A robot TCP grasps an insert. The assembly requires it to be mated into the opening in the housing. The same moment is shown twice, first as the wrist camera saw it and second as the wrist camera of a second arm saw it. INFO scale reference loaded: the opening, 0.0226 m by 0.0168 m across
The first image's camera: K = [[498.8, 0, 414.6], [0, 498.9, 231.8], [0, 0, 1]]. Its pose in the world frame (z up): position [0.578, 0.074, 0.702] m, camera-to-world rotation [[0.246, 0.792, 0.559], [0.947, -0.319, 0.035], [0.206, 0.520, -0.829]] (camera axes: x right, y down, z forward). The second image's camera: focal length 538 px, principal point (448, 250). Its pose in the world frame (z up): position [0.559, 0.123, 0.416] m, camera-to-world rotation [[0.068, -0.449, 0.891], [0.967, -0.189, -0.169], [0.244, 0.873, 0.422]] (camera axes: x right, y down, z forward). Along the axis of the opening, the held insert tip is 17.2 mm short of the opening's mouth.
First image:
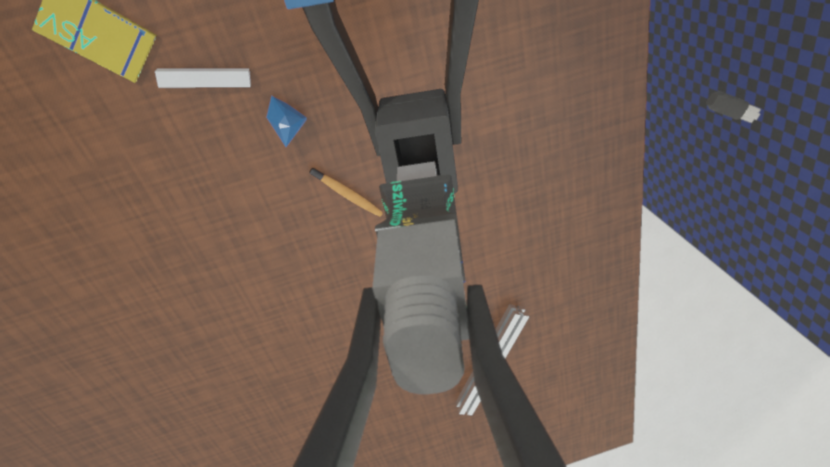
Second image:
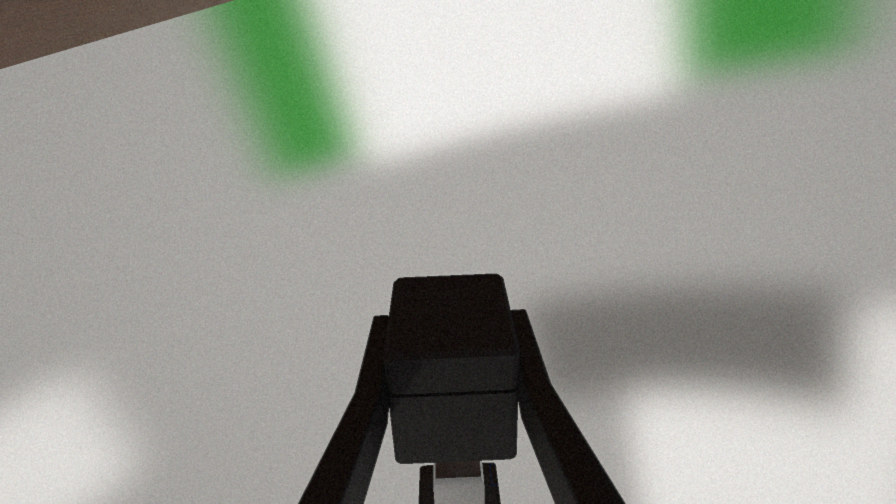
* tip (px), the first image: (420, 184)
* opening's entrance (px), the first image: (418, 161)
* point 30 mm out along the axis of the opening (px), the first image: (418, 199)
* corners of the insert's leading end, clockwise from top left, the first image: (400, 166), (432, 162), (439, 201), (407, 206)
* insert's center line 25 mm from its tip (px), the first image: (421, 220)
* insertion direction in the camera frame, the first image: [0.00, -0.58, 0.82]
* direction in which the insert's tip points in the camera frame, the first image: [-0.01, -0.58, 0.82]
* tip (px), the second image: (457, 452)
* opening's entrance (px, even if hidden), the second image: (453, 410)
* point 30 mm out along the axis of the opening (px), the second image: (457, 486)
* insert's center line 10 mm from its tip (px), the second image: (458, 476)
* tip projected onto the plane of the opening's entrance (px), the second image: (455, 407)
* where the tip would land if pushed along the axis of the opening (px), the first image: (419, 164)

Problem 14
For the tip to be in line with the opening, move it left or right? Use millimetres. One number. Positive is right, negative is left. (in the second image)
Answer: -0.4

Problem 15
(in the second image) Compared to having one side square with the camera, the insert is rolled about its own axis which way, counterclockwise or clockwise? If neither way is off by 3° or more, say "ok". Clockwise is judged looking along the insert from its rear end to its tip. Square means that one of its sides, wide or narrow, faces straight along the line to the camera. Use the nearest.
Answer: ok

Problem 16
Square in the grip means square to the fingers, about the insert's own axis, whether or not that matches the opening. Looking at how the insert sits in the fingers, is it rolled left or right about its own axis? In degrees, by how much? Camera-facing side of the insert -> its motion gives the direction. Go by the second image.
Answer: left, 7°

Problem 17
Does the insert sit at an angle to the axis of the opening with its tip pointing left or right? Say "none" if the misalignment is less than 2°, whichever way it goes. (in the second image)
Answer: none

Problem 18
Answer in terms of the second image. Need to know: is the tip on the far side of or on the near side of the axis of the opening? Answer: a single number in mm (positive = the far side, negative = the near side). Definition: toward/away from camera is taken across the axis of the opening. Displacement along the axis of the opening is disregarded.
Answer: 1.2

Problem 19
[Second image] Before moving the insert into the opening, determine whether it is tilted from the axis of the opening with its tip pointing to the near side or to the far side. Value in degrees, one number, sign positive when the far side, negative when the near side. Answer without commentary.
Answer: 0
